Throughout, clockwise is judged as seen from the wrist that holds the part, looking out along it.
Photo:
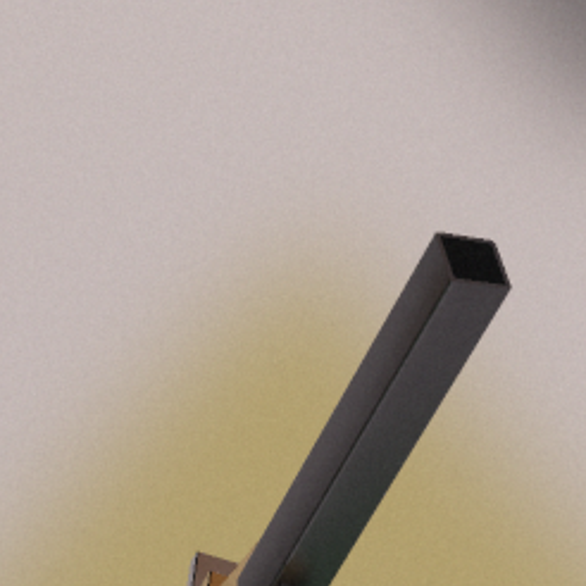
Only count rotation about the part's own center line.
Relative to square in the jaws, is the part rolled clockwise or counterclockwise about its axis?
Clockwise

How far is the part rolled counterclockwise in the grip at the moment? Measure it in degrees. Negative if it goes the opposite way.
-15
